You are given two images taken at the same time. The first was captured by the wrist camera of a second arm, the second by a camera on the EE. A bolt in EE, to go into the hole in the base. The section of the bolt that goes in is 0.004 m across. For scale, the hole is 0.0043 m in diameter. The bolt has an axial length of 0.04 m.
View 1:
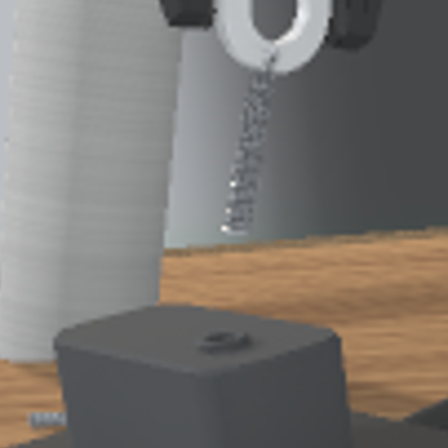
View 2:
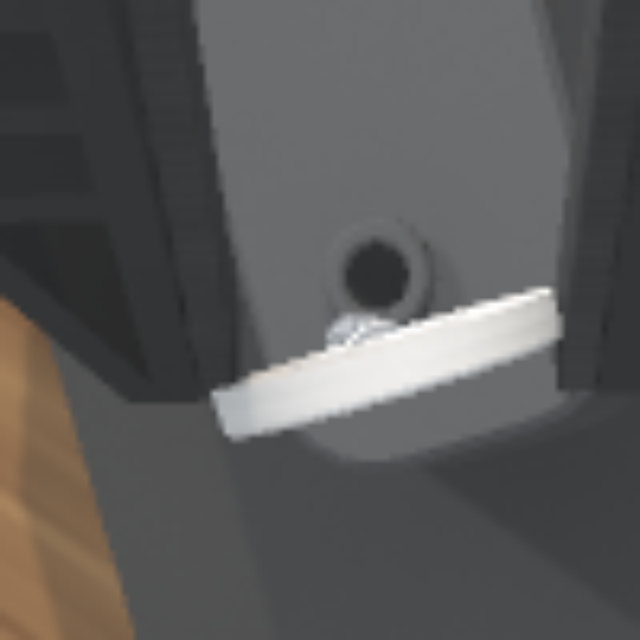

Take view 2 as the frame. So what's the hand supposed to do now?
Swing the bolt's back end 17.2 degrees left and 2.4 degrees up in the image, pivoting on its tip. Move the bolt 3 mm left and 5 mm up in the image. Then push it straight in.
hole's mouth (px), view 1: [222, 336]
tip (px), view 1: [236, 233]
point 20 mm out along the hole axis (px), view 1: [202, 195]
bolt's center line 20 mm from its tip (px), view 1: [261, 87]
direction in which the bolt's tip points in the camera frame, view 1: [-0.19, 0.97, 0.15]
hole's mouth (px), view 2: [376, 277]
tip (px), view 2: [357, 348]
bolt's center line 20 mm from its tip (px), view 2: [376, 357]
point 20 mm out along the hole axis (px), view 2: [294, 263]
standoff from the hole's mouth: 15 mm
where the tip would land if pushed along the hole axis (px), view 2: [413, 351]
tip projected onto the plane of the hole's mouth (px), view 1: [251, 338]
